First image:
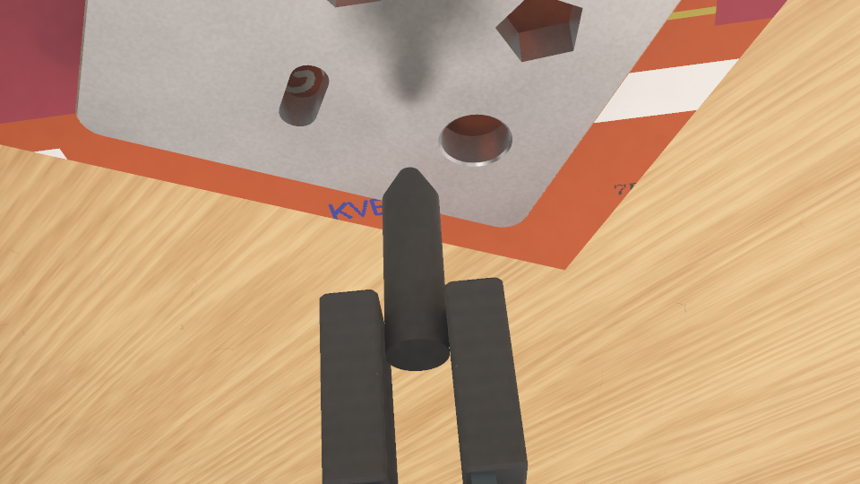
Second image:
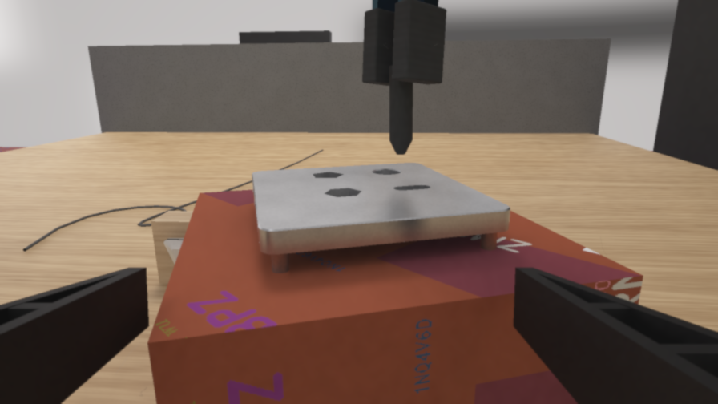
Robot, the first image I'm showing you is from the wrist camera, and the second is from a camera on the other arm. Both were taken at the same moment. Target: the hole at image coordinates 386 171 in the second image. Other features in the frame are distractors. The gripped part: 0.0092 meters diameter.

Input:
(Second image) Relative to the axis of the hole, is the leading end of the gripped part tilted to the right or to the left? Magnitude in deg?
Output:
1 degree right
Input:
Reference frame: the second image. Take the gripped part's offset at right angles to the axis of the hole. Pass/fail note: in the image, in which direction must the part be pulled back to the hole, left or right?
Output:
Left
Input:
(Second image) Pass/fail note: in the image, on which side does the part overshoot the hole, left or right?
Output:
Right
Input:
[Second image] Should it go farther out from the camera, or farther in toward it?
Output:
Farther out from the camera, 9.9 mm.
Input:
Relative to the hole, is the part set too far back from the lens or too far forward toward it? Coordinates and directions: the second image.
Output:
Too far forward toward the lens, 9.9 mm.
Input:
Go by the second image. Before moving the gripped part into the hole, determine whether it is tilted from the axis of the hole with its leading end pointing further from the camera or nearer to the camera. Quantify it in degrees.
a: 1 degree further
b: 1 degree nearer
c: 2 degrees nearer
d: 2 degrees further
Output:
c
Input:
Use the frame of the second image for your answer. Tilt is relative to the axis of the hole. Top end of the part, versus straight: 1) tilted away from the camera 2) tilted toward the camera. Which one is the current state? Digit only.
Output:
1
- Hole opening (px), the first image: (475, 141)
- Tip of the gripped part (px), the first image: (409, 174)
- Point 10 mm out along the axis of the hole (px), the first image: (477, 184)
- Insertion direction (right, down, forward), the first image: [-0.01, -0.79, 0.61]
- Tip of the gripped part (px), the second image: (400, 154)
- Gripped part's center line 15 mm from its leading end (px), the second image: (401, 116)
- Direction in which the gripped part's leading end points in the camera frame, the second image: [0.01, 0.97, 0.23]
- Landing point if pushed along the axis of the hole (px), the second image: (400, 176)
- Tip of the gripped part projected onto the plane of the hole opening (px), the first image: (409, 134)
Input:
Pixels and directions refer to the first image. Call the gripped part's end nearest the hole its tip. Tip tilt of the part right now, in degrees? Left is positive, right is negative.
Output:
+2°
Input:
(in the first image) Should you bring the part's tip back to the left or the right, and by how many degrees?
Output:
The right, 2°
